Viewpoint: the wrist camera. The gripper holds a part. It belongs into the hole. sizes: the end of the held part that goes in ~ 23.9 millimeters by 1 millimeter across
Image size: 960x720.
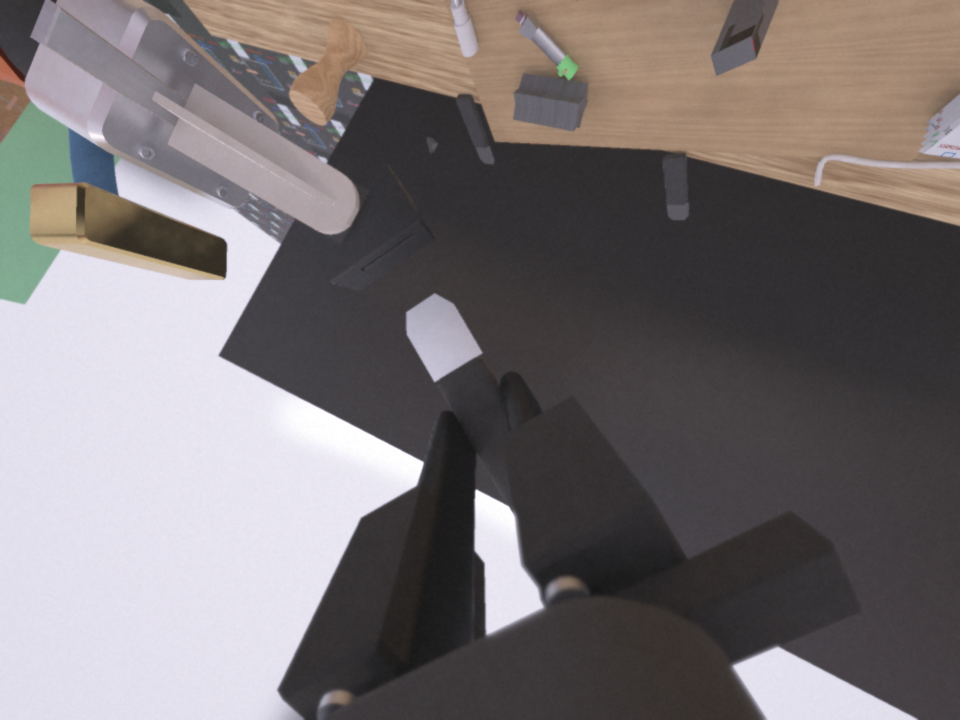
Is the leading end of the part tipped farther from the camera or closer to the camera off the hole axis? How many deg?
0°

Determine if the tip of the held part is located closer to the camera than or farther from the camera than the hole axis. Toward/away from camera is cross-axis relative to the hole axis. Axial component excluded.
Farther

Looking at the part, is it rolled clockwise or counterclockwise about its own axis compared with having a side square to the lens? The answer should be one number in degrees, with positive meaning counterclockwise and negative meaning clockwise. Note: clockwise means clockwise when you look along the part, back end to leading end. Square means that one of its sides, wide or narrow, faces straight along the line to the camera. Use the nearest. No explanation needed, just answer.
+15

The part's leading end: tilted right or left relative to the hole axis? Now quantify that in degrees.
0°

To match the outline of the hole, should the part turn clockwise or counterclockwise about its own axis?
Clockwise

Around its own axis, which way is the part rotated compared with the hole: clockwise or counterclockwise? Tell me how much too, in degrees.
Counterclockwise, 3°

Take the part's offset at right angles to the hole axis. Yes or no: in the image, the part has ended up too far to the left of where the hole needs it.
No

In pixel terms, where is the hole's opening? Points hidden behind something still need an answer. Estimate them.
(388, 252)

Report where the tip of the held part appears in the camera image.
(420, 303)

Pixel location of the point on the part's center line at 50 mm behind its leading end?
(481, 406)

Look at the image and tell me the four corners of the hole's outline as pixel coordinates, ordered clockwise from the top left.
(363, 268), (412, 234), (414, 236), (365, 270)

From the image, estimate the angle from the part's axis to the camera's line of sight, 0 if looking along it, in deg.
74°

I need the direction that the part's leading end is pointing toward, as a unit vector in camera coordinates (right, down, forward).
[-0.51, -0.86, 0.04]

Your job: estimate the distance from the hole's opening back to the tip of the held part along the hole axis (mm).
23.0 mm

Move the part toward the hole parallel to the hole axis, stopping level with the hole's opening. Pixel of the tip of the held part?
(393, 257)
